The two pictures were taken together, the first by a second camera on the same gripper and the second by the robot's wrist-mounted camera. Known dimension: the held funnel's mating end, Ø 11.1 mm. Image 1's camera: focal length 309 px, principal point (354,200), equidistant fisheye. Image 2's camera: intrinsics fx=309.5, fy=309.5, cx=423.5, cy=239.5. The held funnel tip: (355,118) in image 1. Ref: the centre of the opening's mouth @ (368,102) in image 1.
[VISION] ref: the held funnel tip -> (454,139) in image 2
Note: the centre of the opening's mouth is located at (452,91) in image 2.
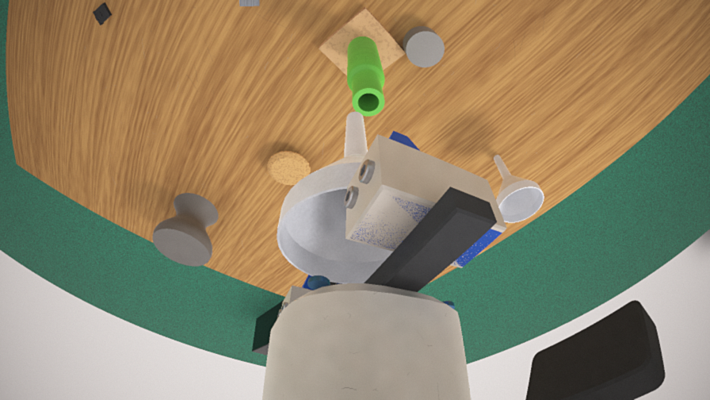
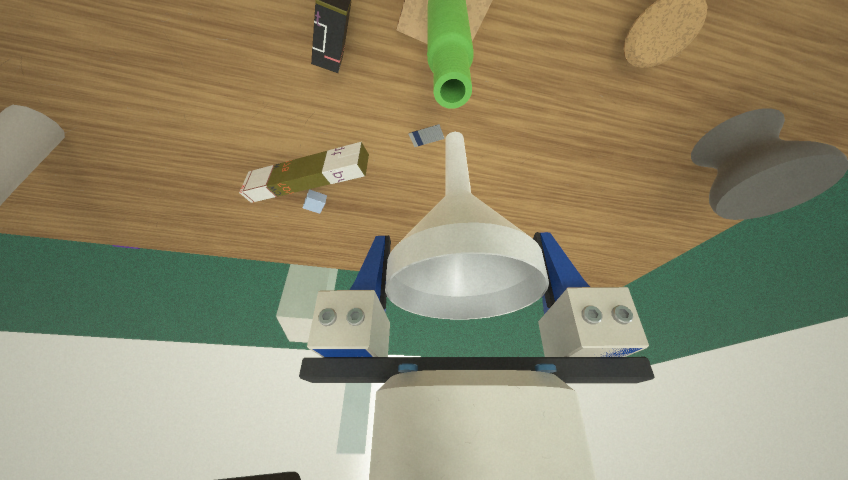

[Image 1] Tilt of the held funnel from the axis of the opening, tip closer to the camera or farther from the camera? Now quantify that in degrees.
0°
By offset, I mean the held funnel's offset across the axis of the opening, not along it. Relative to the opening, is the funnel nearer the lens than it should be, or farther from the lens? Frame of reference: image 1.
Nearer
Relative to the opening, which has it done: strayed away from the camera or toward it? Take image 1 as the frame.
toward
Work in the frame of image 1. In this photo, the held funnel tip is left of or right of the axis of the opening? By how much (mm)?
8.2 mm left
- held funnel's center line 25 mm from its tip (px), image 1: (355,146)
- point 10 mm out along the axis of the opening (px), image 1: (369,110)
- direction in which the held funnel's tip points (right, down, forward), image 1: [-0.02, -0.72, 0.70]
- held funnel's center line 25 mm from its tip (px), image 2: (457,176)
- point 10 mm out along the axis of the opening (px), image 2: (453,103)
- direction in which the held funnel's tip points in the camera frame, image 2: [0.01, -0.84, 0.55]
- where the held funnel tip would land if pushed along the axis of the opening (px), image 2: (452,107)
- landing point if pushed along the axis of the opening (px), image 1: (354,97)
